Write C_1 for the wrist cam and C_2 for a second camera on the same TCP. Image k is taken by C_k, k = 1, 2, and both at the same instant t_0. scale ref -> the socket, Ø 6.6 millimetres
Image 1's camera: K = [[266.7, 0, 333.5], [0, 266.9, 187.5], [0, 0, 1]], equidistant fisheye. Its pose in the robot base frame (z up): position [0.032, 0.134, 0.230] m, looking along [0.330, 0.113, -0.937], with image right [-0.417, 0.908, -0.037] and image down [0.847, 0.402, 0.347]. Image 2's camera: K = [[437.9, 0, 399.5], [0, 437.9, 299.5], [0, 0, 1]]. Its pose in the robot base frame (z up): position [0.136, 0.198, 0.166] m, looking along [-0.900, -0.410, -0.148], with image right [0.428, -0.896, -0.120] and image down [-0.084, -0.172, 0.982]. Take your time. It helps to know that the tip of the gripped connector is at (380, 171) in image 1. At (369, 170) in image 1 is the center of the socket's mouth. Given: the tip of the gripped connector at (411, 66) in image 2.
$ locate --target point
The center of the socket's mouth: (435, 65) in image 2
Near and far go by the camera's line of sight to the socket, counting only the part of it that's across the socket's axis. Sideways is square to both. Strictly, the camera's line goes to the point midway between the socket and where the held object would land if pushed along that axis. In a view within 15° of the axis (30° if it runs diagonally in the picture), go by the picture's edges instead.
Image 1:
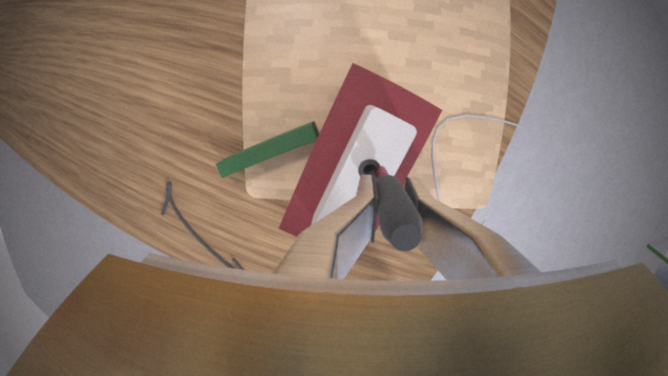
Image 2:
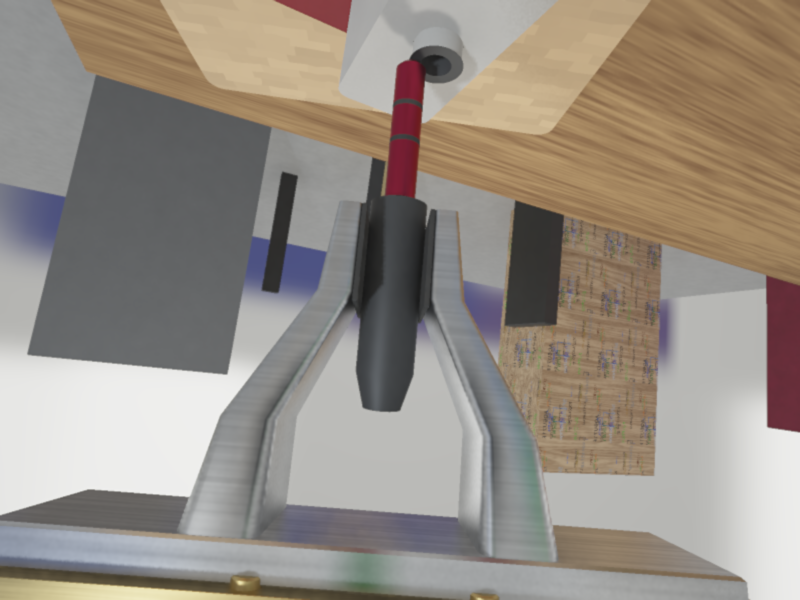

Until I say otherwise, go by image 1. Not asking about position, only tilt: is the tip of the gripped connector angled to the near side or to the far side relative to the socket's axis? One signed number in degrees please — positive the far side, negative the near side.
4
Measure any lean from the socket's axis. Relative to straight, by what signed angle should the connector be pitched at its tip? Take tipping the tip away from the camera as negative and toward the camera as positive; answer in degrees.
+4°
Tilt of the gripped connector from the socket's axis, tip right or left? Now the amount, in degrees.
1° right
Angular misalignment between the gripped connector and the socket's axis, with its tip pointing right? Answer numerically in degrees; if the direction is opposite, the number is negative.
1
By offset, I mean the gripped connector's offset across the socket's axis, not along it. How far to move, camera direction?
2.2 mm toward the camera.
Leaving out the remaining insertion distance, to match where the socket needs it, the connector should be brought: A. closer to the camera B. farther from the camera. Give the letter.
A
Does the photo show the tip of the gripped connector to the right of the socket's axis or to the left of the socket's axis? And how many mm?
4.6 mm right
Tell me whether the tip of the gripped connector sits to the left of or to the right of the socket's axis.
Right
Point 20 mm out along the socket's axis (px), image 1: (374, 183)
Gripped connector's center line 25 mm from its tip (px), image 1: (385, 185)
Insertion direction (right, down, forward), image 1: [0.04, -0.35, 0.94]
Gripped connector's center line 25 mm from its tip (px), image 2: (401, 180)
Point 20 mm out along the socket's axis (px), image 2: (425, 153)
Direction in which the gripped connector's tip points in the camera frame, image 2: [0.09, -0.99, 0.09]
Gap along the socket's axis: 0.9 mm
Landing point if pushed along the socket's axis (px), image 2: (411, 62)
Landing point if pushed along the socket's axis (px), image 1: (379, 170)
